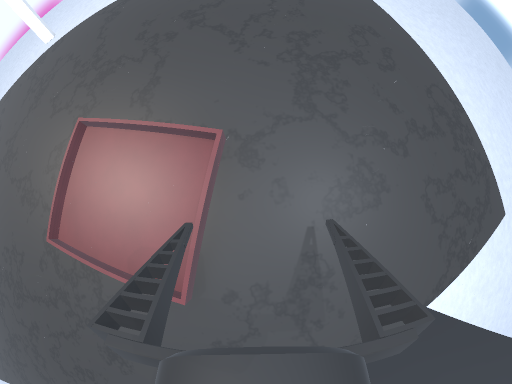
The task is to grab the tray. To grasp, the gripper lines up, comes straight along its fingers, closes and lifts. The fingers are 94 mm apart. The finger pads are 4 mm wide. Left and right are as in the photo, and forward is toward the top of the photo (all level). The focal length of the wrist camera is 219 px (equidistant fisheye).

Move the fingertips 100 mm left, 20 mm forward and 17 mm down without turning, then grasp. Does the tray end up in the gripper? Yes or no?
No
